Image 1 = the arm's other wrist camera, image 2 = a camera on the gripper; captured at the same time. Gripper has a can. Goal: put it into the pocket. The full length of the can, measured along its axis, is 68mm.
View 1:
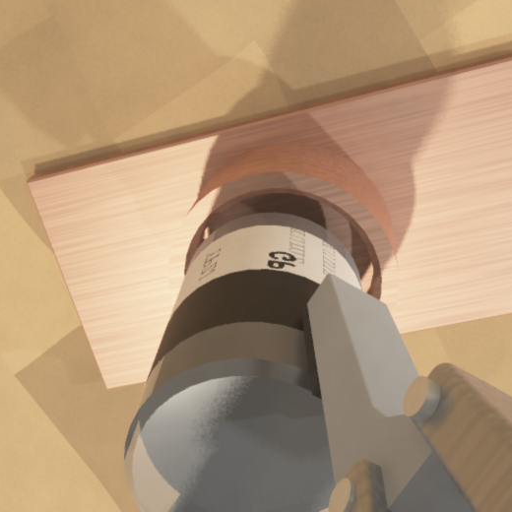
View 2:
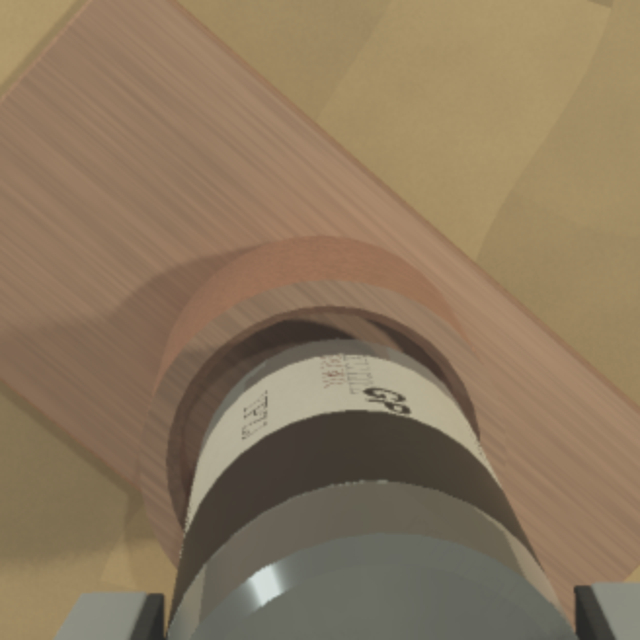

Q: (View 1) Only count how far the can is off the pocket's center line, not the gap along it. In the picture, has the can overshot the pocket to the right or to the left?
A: It has overshot to the left.

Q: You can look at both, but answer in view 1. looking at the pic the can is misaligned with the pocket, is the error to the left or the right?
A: to the left

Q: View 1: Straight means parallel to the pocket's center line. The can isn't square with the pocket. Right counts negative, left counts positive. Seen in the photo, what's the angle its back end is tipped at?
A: -3°

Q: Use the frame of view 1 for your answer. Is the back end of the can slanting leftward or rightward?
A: It slants rightward.

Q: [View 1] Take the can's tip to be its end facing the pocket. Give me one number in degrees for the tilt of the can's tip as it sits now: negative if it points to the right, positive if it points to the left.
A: +3°

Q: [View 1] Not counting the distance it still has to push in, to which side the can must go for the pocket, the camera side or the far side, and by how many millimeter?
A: To the camera side, 1.4 mm.
